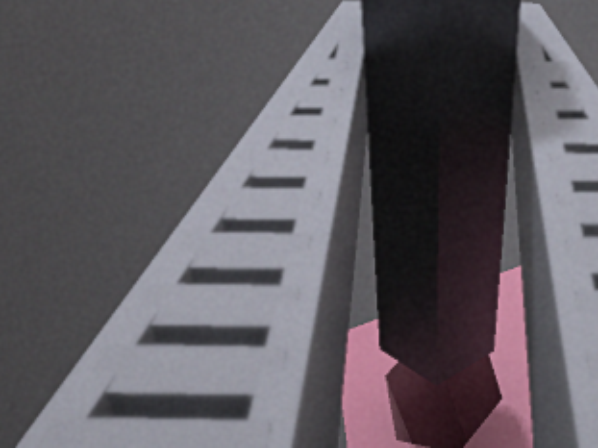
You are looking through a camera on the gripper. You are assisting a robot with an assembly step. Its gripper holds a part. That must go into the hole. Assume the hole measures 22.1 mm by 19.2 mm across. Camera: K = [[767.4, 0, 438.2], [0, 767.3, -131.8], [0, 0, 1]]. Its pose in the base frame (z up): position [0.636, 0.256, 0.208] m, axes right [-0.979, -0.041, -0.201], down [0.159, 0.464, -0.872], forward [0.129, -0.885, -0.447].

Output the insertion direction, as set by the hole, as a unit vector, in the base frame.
[0.00, 0.00, -1.00]

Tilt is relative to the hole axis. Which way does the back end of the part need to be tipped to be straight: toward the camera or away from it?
The back end needs to be tipped away from the camera.

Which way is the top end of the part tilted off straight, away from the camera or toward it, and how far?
Toward the camera, 6 degrees

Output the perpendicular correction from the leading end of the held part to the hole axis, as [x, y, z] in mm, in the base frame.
[3.1, 0.2, 0.0]

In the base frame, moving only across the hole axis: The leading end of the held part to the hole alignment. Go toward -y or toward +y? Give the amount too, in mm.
+y, 0.2 mm

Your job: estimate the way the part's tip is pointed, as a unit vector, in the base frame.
[0.21, -0.03, -0.98]

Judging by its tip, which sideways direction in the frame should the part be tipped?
Right

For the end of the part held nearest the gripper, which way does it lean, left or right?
right

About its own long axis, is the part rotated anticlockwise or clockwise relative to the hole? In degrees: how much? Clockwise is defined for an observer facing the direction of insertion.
Clockwise, 15 degrees

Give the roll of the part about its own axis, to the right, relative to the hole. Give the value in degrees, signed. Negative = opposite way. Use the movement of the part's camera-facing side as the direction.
-15
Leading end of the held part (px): [437, 316]
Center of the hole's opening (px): [442, 386]
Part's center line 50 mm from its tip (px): [439, 98]
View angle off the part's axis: 30 degrees
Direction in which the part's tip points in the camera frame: [-0.01, 0.87, 0.49]
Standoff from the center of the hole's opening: 19.6 mm
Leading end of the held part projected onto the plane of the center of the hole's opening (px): [459, 384]
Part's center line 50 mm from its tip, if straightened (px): [363, 93]
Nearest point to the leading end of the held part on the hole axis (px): [418, 319]
